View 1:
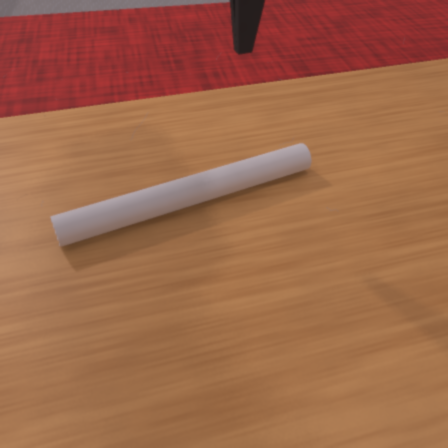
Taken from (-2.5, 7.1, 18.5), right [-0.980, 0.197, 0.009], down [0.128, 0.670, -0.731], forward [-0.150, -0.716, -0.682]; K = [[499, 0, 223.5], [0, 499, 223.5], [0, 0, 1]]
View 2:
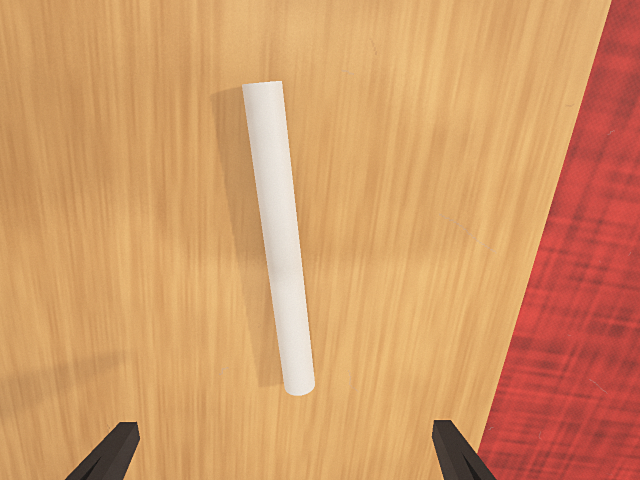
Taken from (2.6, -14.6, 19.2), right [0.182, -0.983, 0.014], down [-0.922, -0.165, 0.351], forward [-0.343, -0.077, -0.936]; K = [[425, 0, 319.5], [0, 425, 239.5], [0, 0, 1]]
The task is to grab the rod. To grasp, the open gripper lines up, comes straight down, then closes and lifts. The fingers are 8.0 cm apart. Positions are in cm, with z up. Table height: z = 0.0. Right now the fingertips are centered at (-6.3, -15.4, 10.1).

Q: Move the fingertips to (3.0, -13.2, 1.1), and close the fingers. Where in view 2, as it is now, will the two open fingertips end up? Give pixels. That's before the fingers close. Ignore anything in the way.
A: (178, 63) and (382, 64)

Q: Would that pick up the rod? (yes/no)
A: no
